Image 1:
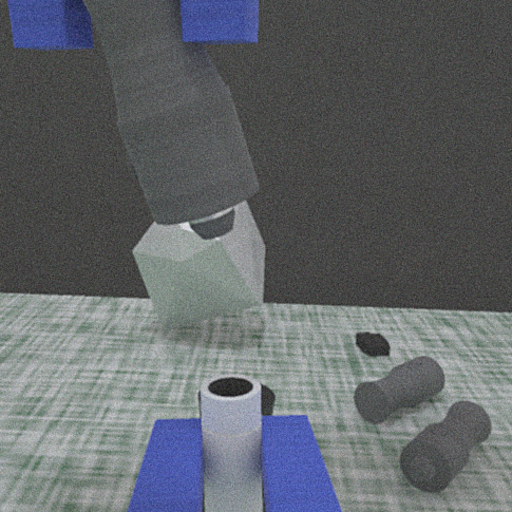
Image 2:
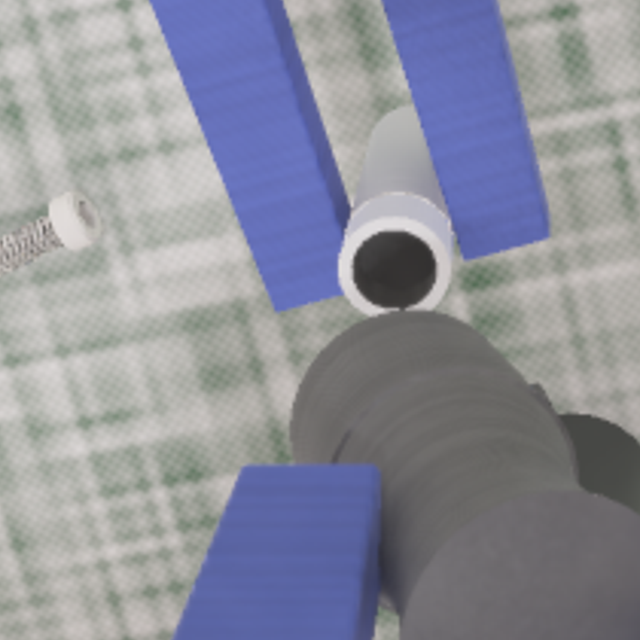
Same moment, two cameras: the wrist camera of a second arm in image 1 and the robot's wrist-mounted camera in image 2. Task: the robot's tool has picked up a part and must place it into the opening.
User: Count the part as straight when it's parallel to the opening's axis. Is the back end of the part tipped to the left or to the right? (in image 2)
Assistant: right
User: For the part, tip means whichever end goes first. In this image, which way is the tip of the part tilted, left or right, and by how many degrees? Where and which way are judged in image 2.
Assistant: Left, 13 degrees
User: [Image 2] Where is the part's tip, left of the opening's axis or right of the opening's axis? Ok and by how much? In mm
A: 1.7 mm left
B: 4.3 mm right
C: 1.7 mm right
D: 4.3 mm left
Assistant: C
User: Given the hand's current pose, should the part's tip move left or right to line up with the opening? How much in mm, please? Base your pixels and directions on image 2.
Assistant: 1.7 mm left
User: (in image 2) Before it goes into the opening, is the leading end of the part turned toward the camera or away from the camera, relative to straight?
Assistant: away
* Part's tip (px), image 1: [217, 232]
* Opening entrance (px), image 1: [230, 386]
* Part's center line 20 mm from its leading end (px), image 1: [176, 116]
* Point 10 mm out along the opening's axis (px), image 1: [229, 333]
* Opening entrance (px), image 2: [394, 269]
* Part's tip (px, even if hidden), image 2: [392, 402]
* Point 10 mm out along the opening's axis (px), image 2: [386, 312]
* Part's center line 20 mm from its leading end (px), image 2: [446, 484]
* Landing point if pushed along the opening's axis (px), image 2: [412, 271]
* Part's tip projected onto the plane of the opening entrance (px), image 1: [221, 385]
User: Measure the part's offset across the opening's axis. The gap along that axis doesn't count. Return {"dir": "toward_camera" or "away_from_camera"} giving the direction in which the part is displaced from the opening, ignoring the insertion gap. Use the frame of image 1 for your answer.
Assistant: {"dir": "away_from_camera"}
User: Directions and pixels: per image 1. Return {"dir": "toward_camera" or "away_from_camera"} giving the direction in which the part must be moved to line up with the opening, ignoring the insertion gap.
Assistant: {"dir": "toward_camera"}
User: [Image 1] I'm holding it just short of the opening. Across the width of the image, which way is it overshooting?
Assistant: To the left.
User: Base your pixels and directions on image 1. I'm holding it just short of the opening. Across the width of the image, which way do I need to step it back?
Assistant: To the right.
